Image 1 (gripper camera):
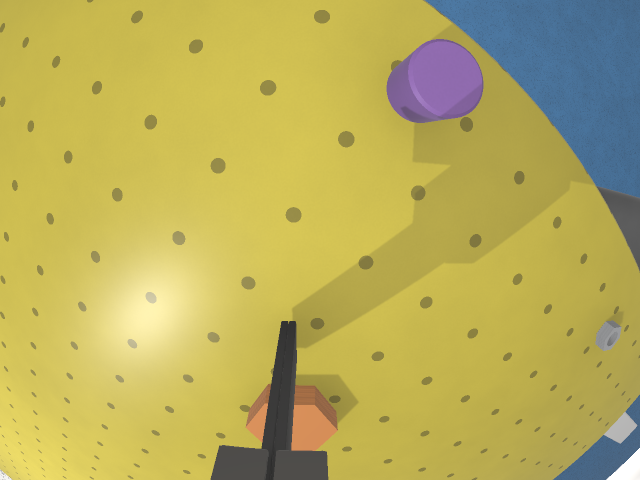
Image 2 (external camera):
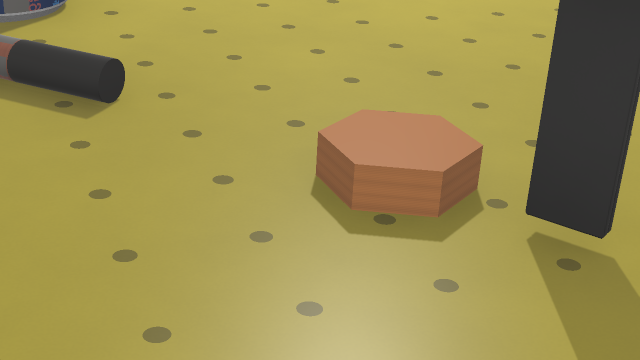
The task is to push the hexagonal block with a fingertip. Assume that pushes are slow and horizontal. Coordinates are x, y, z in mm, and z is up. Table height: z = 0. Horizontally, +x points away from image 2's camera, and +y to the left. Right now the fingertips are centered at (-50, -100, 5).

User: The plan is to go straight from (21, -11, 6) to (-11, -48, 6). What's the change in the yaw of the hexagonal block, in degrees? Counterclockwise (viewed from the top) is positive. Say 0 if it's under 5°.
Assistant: 0
